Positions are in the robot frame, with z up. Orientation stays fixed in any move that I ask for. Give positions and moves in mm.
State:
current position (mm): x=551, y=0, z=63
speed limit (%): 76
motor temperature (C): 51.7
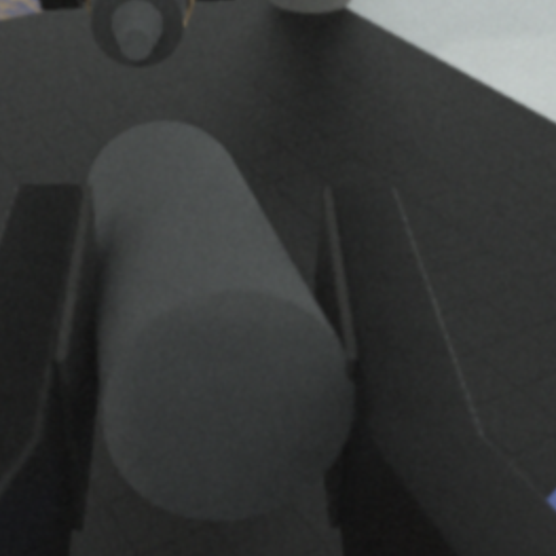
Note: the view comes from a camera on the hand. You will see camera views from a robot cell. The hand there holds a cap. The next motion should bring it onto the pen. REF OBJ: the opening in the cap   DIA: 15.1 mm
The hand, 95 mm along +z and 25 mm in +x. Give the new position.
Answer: x=576, y=0, z=158
